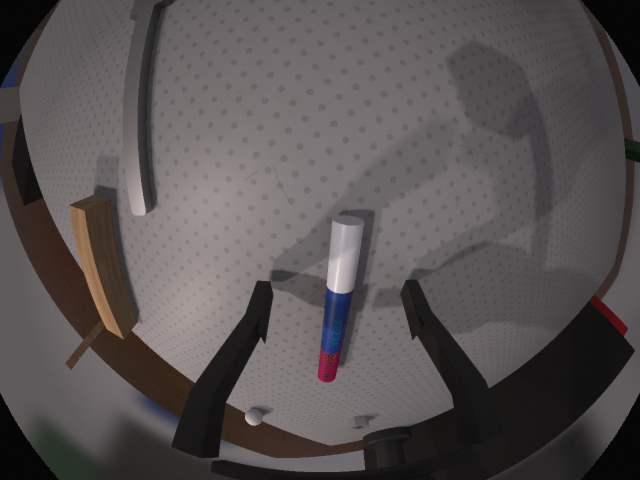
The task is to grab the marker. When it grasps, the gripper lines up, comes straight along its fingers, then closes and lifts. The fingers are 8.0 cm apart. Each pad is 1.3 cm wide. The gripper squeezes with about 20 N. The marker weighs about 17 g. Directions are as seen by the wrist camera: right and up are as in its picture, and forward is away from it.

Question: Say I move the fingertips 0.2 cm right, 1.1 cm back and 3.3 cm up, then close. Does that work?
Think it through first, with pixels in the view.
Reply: Open fingertips: [269, 232] and [413, 232]
Their height above the table: 0.5 cm
Way in: clear.
The fingers overlap it by 1.3 cm from their tips.
Width at the pads: 1.6 cm
Once gripped, the pads press on it head-on.
Weight: about 17 g
Center of mass: [335, 320]
The pads can hold that.
Answer: Yes

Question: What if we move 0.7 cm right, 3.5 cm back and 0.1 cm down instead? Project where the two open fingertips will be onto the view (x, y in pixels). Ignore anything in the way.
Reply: [270, 308] and [440, 302]

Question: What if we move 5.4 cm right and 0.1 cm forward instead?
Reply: [361, 288] and [469, 281]

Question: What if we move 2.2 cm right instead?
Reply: [308, 289] and [433, 285]

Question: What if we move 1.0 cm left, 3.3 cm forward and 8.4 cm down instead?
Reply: [274, 372] and [368, 372]

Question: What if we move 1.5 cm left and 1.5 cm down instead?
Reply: [249, 310] and [378, 311]

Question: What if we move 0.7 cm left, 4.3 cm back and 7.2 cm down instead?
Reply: [253, 425] and [400, 424]
